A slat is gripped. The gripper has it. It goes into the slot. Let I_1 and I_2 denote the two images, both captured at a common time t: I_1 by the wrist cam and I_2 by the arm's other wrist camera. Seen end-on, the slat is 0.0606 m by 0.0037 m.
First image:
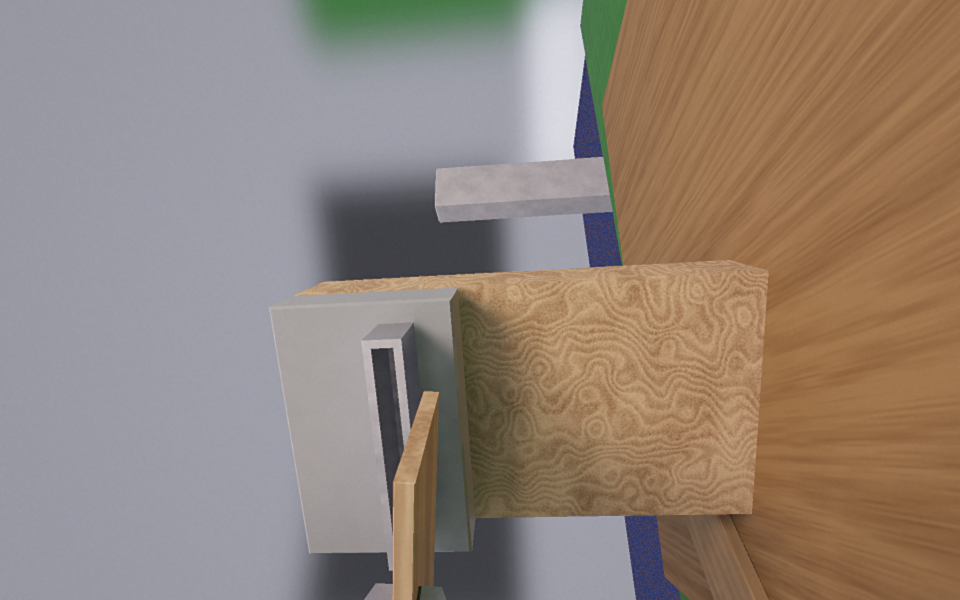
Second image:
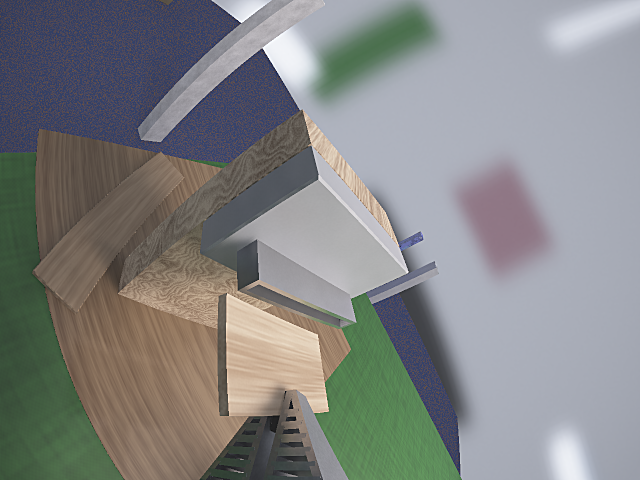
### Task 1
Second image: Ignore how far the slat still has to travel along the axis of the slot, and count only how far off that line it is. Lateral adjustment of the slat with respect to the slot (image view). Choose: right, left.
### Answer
Right

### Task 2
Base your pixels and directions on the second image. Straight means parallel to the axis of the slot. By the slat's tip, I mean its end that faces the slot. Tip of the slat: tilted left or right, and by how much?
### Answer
Right by 2.0°

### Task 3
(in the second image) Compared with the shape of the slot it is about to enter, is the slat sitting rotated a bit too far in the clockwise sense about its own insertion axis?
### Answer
Yes

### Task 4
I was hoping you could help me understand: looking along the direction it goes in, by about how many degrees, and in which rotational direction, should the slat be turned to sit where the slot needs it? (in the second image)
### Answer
6.3° counterclockwise

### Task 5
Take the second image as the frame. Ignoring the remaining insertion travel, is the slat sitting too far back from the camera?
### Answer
No.
